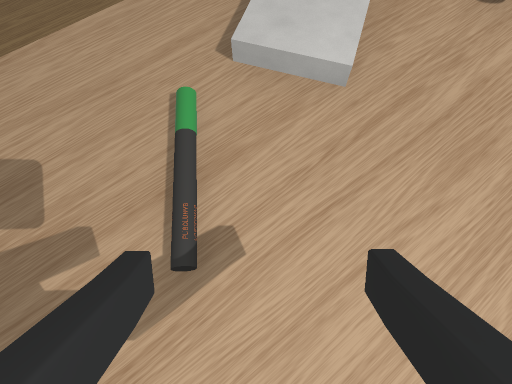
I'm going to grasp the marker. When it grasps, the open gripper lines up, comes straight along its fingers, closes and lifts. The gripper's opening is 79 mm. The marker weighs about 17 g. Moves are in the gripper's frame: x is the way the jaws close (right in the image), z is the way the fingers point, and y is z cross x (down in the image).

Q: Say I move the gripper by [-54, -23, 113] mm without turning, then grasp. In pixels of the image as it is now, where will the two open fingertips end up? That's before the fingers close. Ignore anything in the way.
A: [125, 162] and [237, 161]

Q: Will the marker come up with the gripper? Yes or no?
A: Yes
